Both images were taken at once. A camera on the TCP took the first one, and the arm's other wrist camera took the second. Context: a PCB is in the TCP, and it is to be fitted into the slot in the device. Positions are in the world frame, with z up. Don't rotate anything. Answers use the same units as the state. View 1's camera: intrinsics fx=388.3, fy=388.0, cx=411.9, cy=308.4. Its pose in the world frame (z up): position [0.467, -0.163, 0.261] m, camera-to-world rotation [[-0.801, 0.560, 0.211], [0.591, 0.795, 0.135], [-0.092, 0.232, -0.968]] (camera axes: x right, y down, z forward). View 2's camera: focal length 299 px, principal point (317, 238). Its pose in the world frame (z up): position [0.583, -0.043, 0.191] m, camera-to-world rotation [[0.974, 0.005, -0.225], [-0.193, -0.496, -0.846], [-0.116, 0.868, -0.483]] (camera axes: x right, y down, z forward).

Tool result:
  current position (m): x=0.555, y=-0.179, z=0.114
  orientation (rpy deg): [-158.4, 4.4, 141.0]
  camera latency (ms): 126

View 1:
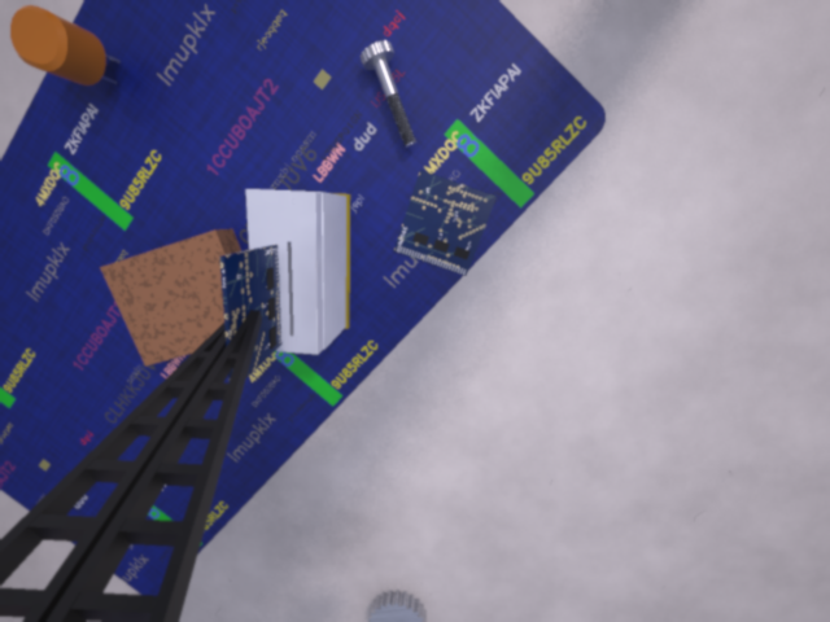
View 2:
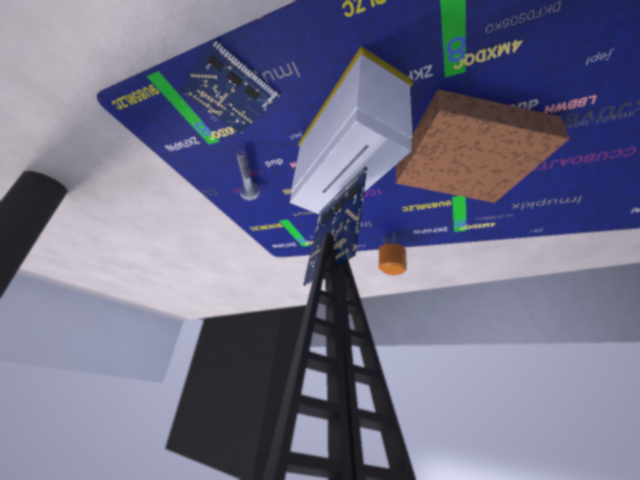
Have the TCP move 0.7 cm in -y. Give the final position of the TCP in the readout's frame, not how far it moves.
x=0.555, y=-0.186, z=0.114
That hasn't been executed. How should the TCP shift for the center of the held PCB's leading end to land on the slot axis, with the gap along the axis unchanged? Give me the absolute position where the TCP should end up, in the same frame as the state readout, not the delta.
x=0.555, y=-0.179, z=0.114
